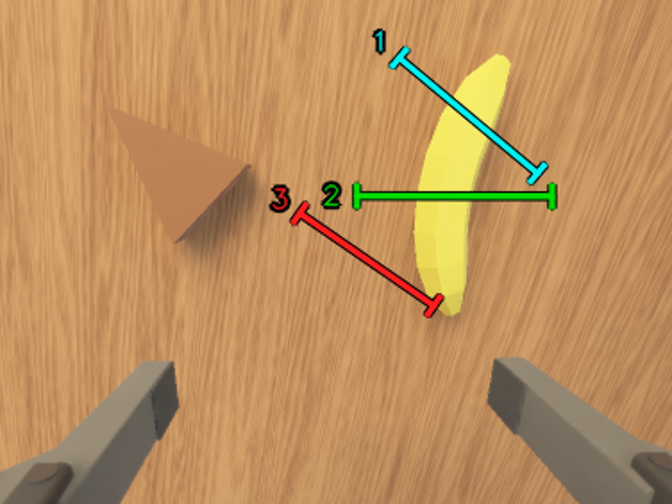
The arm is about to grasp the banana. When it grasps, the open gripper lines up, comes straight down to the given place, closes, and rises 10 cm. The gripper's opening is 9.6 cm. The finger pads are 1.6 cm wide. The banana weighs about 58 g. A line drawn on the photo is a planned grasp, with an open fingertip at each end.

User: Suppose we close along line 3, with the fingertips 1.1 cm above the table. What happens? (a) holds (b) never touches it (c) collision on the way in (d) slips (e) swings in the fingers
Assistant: c
